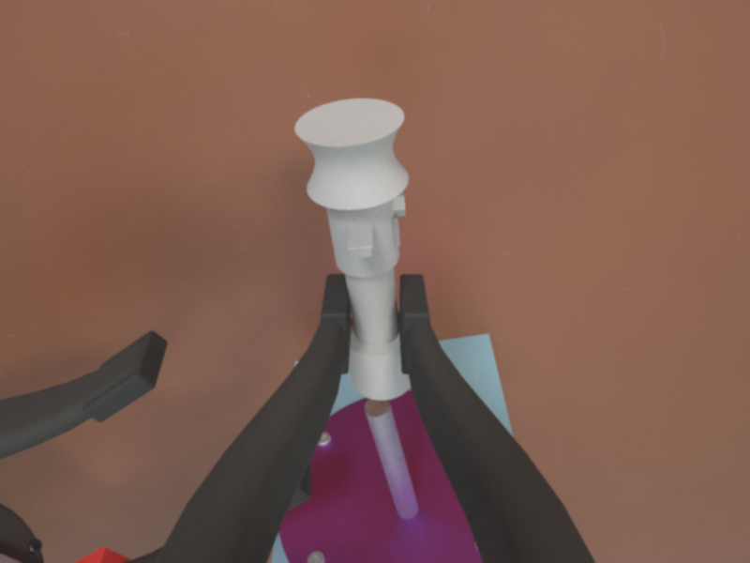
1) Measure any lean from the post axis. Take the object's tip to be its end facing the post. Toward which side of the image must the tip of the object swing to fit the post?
Right

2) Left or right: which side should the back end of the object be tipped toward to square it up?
Left

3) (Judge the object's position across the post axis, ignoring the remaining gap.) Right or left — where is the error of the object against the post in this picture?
Right

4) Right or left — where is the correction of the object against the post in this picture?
Left

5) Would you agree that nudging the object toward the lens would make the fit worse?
Yes
